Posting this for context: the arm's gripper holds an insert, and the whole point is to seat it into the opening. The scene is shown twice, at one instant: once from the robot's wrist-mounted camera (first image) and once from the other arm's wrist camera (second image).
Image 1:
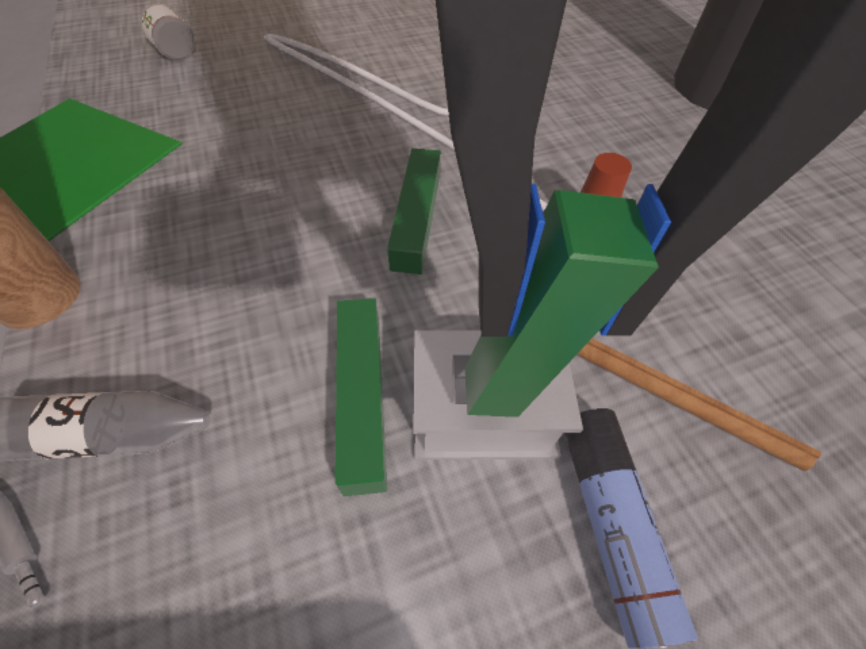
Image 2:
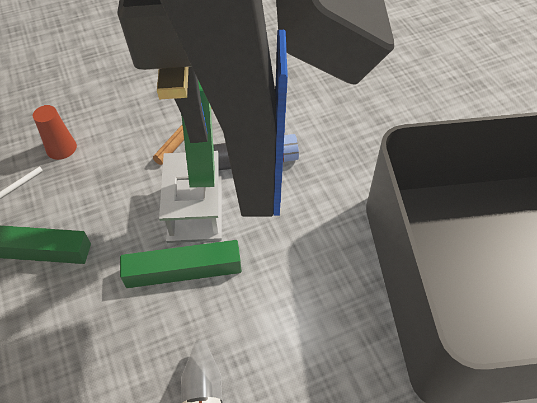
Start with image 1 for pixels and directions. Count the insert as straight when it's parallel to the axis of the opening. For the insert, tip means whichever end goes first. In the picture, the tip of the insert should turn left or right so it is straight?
right

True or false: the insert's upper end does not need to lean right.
true

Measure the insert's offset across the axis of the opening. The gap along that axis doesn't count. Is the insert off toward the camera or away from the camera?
toward the camera

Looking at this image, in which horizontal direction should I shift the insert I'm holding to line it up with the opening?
To the left.

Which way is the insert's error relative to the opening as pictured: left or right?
Right

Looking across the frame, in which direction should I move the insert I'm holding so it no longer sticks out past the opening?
To the left.
